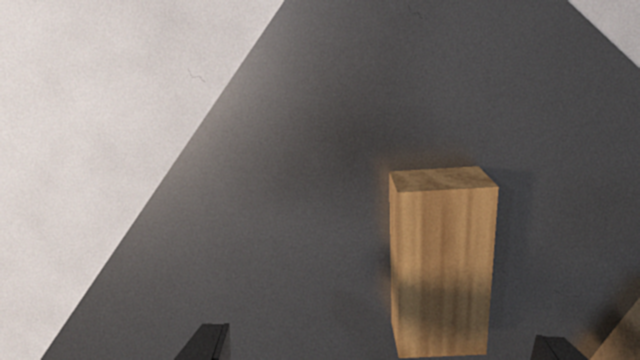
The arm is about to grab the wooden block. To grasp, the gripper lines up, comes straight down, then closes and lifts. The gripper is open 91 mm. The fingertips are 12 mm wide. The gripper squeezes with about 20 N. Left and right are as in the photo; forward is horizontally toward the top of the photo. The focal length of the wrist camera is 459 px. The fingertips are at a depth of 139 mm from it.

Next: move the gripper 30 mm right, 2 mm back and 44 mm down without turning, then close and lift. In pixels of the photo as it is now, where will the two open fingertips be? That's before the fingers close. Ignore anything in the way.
[330, 267] and [561, 276]

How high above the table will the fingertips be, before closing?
17 mm

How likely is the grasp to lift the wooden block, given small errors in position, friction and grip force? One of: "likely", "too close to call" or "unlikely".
likely
